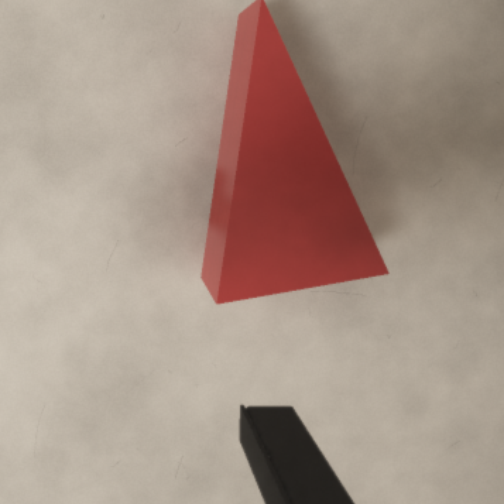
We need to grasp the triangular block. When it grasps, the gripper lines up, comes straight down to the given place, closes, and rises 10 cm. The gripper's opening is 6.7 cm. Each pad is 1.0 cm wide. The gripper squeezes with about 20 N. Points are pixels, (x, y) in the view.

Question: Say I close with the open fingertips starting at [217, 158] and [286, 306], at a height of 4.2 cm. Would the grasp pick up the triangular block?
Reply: No
